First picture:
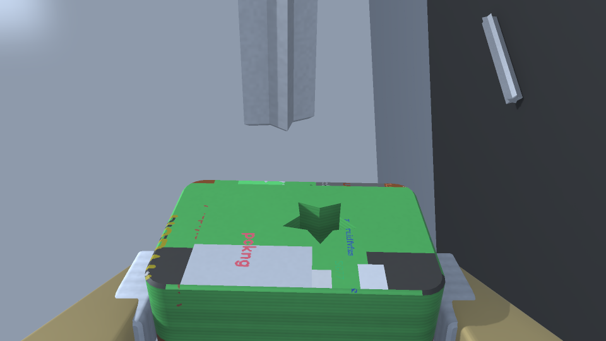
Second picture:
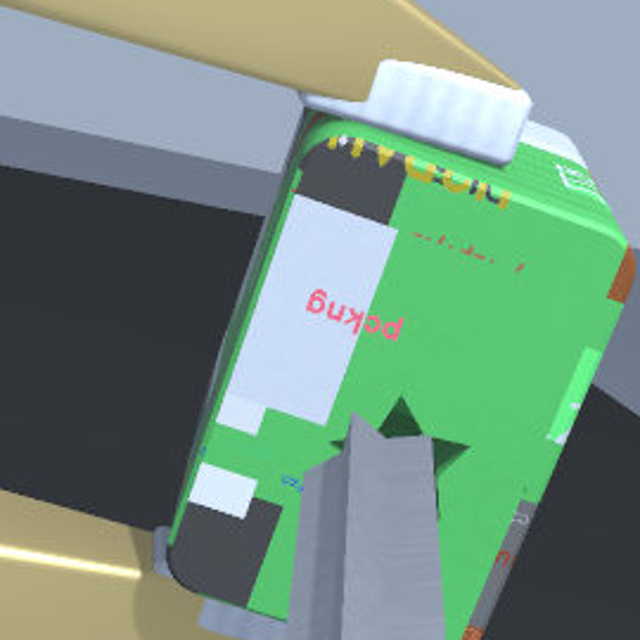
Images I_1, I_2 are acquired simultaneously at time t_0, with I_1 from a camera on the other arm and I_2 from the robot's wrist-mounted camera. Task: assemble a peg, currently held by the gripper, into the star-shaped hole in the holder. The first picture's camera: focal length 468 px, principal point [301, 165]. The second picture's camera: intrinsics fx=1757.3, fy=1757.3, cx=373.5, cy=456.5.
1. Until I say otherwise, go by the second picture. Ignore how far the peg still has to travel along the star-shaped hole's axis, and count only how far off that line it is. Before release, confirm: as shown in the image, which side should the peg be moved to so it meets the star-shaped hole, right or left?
Right
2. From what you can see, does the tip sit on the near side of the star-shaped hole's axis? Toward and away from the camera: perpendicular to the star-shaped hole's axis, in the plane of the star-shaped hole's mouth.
yes
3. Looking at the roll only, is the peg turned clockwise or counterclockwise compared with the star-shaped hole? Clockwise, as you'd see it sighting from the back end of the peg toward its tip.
counterclockwise
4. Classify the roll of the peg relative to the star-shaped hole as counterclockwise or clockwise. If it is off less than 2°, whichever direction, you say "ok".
counterclockwise
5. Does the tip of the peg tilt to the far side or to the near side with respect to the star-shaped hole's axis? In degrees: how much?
0°
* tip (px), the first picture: [276, 118]
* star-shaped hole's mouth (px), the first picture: [319, 219]
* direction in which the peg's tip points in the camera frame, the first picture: [-0.01, 0.87, 0.49]
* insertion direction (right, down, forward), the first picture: [-0.01, 0.88, 0.48]
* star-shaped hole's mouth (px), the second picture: [398, 465]
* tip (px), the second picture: [373, 470]
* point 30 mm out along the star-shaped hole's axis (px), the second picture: [406, 632]
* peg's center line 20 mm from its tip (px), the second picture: [372, 595]
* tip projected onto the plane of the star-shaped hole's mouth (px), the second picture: [372, 380]
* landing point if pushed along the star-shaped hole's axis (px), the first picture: [279, 236]
